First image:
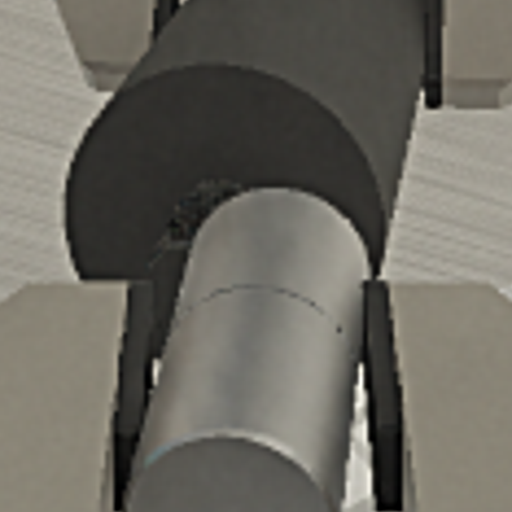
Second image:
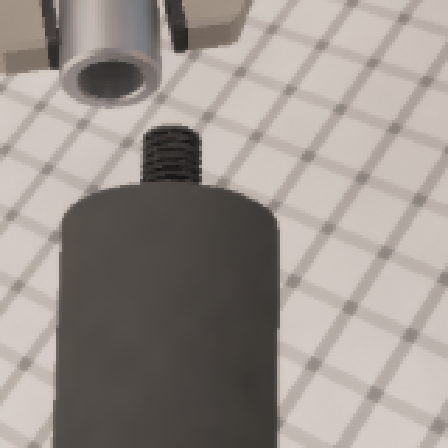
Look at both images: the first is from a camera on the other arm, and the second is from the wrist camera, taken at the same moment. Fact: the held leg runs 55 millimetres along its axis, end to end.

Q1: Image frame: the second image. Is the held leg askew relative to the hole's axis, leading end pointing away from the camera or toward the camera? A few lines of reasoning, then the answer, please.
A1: Leading end at [171, 137]
30 mm back along its center line: [165, 440]
If it were straight, that would be at [189, 431]
The difference has a component of 9.5 px away from the camera
At about 4.32 px/mm, that's 9.5 / 4.32 = 2.2 mm
Its tail end leans asin(2.2 / 30) = 4° that way, so its leading end points toward the camera
Answer: Toward

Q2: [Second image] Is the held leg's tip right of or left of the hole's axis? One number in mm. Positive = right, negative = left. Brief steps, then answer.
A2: Leading end at [171, 137], hole at [111, 81]
Gap along the axis ≈ 4.2 mm
Pushed straight in, it lands at [169, 102]
Its miss has a component of 57.6 px right
Scale that way ≈ 10.13 px/mm
Offset = 57.6 / 10.13 = 5.7 mm
Answer: +5.7

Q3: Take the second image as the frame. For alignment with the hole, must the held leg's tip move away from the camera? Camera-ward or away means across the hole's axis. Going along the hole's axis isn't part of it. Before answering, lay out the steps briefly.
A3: The second image: leading end at [171, 137], hole at [111, 81]
The first image: leading end at [189, 292], hole at [279, 268]
Let g be the gap along the axis, d the offset away from the second image's camera, and s the offset to the right in the second image
s ≈ 5.7 mm
In the second image it looks 5.7 mm out along the axis: 0.82 g + 0.57 d - 0.01 s = 5.7
In the first image it looks -2.4 mm out along the axis: 0.49 g - 0.86 d - 0.15 s = -2.4
Solving: g = 4.1 mm, d = 4.2 mm
Answer: No
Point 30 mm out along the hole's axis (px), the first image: [321, 51]
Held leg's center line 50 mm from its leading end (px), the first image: [316, 20]
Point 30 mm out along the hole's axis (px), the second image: [120, 369]
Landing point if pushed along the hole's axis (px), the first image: [179, 330]

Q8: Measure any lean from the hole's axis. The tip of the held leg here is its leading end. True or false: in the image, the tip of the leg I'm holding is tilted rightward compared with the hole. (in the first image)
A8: False

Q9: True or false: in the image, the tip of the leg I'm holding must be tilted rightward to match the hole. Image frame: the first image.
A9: True
